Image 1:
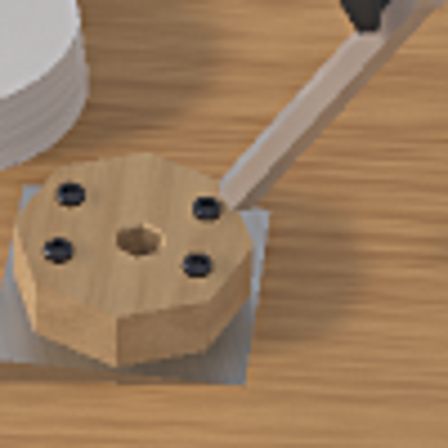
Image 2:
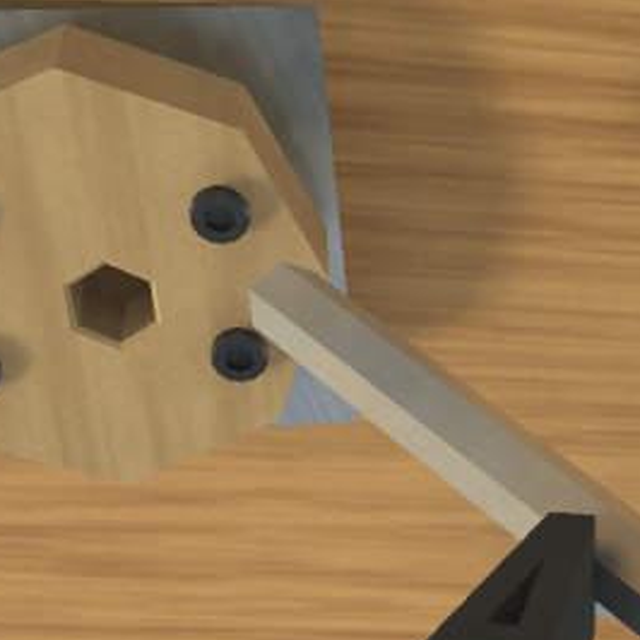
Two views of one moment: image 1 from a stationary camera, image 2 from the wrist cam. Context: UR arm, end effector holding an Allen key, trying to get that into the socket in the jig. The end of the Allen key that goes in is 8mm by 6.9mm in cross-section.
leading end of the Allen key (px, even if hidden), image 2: [280, 296]
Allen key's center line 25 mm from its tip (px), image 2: [420, 404]

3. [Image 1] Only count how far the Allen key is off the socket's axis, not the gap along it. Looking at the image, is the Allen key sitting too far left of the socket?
No
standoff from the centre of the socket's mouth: 0.0092 m

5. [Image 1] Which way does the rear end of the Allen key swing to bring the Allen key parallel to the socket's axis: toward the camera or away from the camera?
away
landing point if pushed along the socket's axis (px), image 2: [280, 257]
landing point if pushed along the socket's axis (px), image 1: [231, 233]
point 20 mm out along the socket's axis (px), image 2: [97, 399]
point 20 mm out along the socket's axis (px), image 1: [142, 160]
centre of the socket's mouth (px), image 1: [139, 239]
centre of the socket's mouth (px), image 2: [113, 305]
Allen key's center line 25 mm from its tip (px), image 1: [304, 118]
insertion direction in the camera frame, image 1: [-0.07, 0.72, 0.69]

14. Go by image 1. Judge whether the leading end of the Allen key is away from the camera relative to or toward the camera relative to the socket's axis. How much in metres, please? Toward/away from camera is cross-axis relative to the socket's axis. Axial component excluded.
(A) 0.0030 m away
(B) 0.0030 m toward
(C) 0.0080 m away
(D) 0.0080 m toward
A

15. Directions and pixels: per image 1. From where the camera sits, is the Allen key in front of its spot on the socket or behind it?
behind
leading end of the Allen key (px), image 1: [233, 196]
